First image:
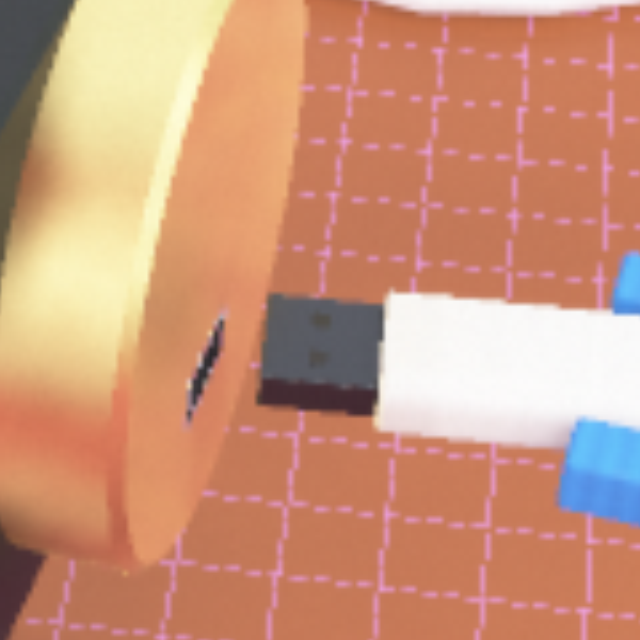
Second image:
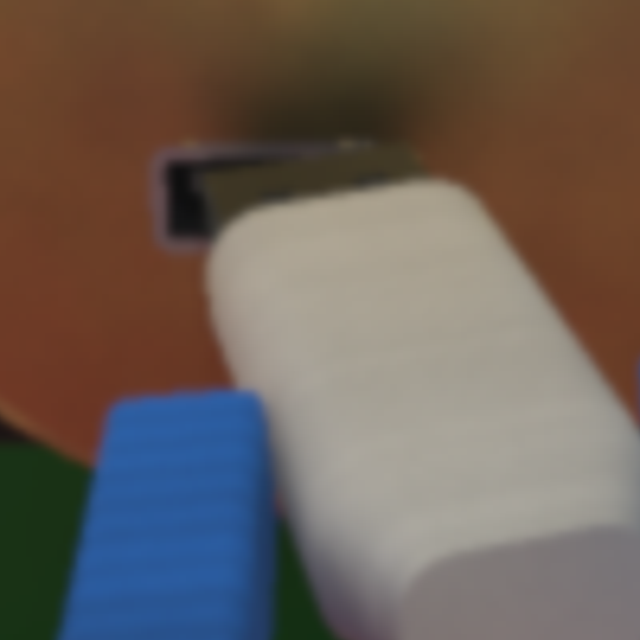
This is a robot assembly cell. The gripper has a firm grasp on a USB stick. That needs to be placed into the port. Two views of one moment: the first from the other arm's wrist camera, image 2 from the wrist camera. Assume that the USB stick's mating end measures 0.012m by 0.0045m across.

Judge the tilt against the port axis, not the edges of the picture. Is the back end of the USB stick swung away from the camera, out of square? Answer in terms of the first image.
Yes

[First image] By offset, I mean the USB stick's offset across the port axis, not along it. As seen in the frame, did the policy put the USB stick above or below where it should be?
Above

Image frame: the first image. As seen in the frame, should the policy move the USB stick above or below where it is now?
Below

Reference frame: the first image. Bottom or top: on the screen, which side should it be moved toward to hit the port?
bottom

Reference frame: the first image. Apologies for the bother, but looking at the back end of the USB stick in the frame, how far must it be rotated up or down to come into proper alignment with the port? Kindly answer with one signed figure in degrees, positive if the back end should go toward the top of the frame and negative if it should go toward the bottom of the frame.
-7°
